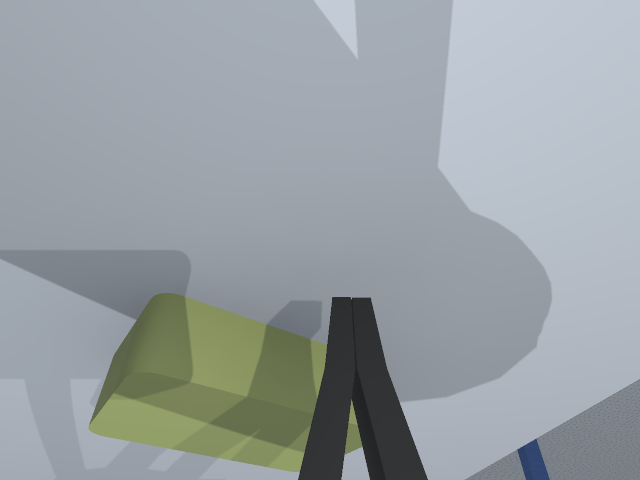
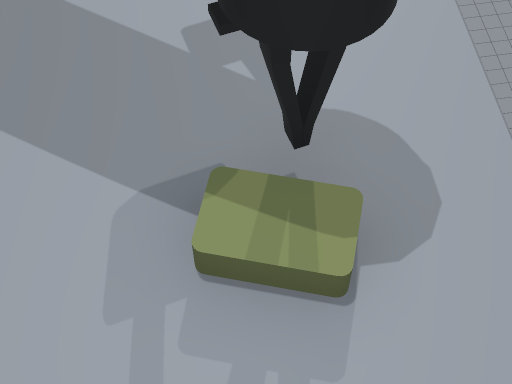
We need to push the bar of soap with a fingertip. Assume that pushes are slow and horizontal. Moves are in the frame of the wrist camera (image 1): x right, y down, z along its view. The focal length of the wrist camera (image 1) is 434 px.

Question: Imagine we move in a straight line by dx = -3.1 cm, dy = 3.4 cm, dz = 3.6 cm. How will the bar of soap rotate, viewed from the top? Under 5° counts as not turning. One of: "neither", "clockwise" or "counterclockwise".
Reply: neither

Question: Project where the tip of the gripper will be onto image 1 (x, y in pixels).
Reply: (249, 396)

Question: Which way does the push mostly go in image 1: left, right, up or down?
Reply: left

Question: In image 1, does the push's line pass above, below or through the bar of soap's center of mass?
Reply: Through it
